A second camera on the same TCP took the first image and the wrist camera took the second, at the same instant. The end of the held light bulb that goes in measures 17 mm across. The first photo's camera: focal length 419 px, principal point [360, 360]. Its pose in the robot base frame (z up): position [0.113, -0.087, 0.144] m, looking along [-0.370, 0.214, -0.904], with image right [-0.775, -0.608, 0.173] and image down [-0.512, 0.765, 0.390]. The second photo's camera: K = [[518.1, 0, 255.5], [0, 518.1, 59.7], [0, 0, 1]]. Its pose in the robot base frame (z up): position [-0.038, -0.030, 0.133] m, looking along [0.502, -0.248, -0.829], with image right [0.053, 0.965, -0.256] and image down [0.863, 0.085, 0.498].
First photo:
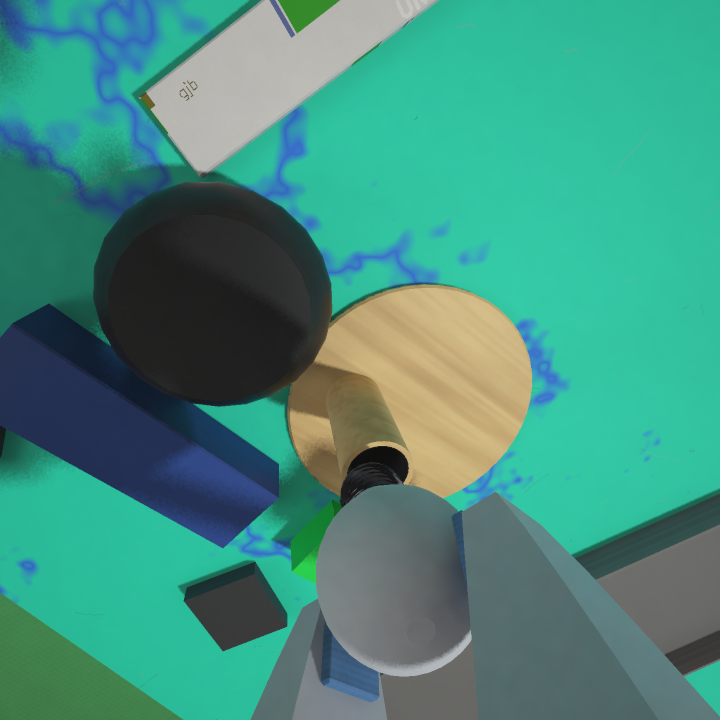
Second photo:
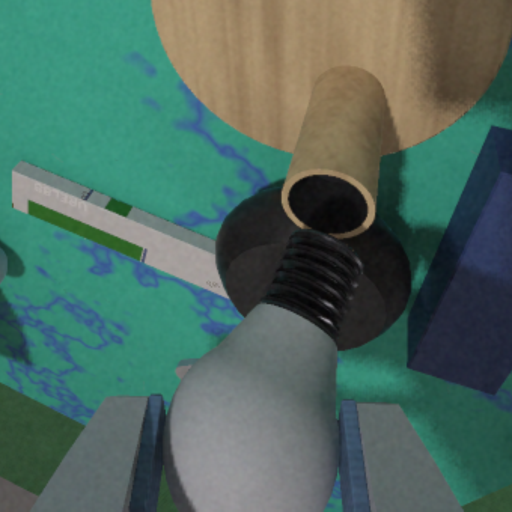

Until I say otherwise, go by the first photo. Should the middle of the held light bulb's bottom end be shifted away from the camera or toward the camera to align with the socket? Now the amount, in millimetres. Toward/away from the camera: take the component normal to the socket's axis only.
Away, 2 mm
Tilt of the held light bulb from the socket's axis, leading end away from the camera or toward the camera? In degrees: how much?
Away, 19 degrees
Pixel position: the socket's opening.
[378, 472]
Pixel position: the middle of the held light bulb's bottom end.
[371, 492]
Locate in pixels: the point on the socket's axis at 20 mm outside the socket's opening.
[395, 525]
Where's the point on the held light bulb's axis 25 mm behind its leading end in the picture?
[388, 540]
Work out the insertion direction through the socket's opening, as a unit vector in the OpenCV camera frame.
[-0.17, -0.39, 0.90]
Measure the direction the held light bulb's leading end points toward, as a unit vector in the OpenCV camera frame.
[-0.11, -0.08, 0.99]
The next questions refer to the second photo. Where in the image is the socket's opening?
[327, 205]
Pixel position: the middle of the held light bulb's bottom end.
[327, 250]
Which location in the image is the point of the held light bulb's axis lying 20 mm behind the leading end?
[288, 344]
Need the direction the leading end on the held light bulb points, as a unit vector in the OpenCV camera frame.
[0.44, -0.66, 0.61]
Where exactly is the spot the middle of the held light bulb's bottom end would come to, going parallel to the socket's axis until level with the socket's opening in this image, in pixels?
[332, 218]
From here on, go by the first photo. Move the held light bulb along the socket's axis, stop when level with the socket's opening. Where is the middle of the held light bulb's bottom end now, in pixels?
[365, 470]
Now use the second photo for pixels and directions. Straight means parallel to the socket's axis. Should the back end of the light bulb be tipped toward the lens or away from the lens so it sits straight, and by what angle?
Toward the lens, 15°
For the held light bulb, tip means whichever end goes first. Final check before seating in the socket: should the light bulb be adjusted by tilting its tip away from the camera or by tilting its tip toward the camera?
It should be adjusted by tilting its tip 15° away from the camera.
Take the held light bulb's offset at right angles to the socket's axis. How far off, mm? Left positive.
-2 mm
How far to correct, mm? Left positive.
2 mm
